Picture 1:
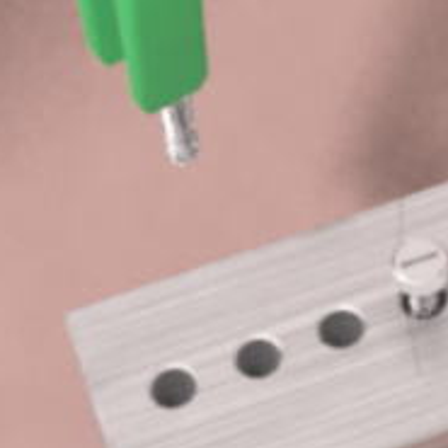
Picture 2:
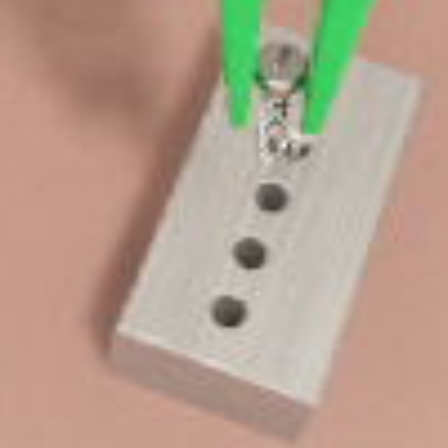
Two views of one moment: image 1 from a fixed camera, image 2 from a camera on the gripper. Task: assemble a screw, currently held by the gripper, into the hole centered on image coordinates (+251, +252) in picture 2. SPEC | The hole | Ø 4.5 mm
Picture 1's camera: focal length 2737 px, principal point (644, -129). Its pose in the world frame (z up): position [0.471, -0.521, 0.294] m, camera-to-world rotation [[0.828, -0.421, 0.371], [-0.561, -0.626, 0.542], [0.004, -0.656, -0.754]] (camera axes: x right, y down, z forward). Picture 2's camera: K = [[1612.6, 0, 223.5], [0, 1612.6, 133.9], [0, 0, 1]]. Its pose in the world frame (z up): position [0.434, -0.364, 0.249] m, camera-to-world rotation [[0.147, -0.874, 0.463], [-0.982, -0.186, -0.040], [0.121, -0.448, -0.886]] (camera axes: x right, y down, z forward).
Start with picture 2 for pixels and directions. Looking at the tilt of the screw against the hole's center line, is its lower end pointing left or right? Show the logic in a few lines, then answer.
Lower end at (268, 150)
10 mm back along its center line: (275, 104)
If it were straight, that would be at (282, 110)
The difference has a component of 8.4 px left
At about 9.19 px/mm, that's 8.4 / 9.19 = 0.9 mm
Its top leans asin(0.9 / 10) = 5° that way, so its lower end points right
Answer: Right
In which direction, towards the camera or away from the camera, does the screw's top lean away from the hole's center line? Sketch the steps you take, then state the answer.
If it were straight, the screw would be seen about 28° from end-on
It's seen about 31° from end-on
Its top leans 31 - 28 = 3° away from the camera, so its lower end points towards the camera
Answer: Away
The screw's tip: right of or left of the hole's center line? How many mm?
2.0 mm left
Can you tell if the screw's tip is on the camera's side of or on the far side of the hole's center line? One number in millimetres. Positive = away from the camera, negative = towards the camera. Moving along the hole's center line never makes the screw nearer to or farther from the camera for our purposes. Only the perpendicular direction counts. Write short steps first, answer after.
Picture 2: lower end at (268, 150), hole at (251, 252)
Picture 1: lower end at (184, 153), hole at (258, 356)
Let g be the gap along the axis, d the offset away from picture 2's camera, and s the offset to the right in picture 2
s ≈ -2.0 mm
In picture 2 it looks 11.5 mm out along the axis: 0.41 g + 0.91 d + 0.01 s = 11.5
In picture 1 it looks 19.5 mm out along the axis: 0.53 g + 0.15 d - 0.84 s = 19.5
Solving: g = 34.4 mm, d = -2.9 mm
Answer: -2.9
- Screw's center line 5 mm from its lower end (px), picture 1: (178, 117)
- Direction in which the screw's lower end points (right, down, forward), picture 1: [-0.01, 0.73, 0.68]
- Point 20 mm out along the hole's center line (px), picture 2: (273, 189)
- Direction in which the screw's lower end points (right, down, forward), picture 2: [-0.05, 0.51, 0.86]
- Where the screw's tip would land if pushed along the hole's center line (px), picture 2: (230, 265)
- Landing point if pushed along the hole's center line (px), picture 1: (225, 350)
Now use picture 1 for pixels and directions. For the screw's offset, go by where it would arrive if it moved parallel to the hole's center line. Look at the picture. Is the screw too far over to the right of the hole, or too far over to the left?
left
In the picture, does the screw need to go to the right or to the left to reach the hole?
It needs to go to the right.
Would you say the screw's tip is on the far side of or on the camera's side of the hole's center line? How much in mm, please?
1.5 mm to the far side
